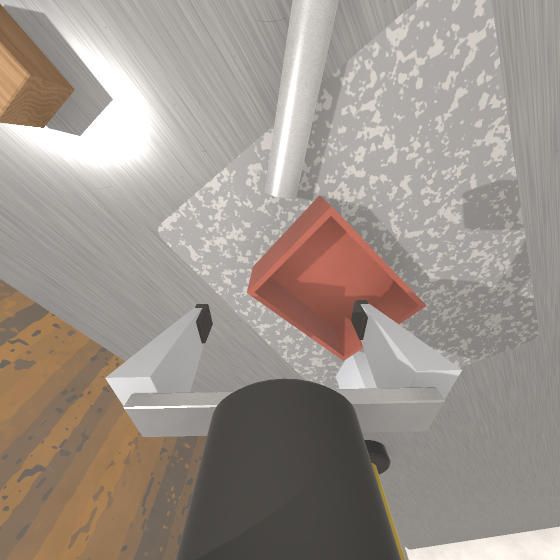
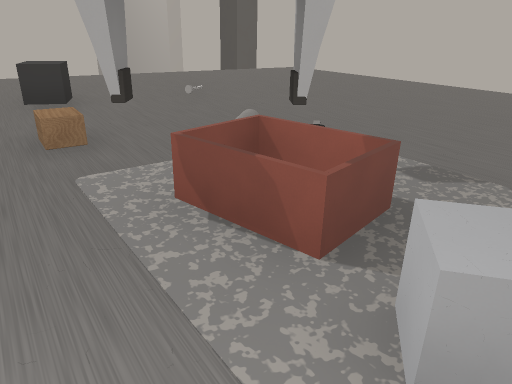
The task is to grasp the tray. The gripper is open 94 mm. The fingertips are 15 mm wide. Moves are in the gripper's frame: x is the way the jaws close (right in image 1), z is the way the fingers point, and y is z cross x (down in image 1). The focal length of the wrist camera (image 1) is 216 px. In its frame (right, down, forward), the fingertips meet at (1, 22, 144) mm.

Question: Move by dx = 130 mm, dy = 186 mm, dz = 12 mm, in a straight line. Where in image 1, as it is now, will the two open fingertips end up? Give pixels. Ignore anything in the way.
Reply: (357, 434) and (440, 432)

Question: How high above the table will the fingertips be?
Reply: 51 mm

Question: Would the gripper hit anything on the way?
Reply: No
